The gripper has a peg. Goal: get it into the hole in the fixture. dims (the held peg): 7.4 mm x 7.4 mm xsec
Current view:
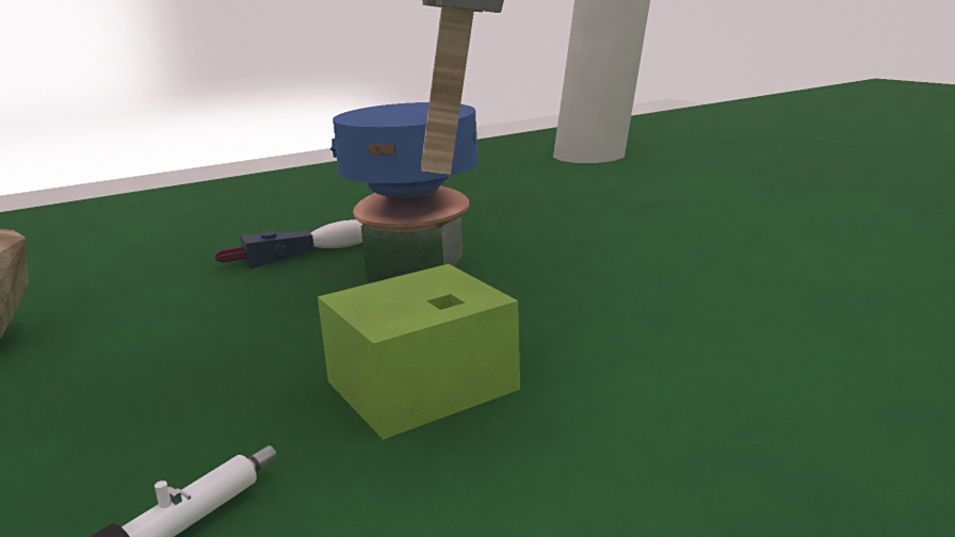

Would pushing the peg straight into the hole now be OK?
Not yet. Tilt the peg's top 11 deg left, pivoting on its bottom. Roll it 28 deg counterclockwise, as seen from its top. Move the peg 3.1 mm towards the camera. Then guide it straight in.
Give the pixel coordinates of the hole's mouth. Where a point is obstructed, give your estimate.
(445, 301)
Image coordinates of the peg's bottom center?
(435, 169)
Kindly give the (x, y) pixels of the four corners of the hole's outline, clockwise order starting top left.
(426, 300), (450, 294), (465, 302), (440, 309)
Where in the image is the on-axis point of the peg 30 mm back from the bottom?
(451, 49)
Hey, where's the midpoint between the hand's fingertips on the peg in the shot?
(460, 8)
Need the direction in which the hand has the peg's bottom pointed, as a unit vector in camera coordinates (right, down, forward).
[-0.15, 0.92, 0.36]
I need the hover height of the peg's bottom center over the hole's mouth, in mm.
35.5 mm
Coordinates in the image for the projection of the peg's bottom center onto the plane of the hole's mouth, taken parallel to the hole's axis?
(443, 297)
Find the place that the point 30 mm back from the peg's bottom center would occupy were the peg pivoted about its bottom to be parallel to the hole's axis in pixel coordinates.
(427, 47)
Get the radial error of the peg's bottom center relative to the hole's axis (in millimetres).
3.1 mm
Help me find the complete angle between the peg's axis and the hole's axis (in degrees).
11 deg
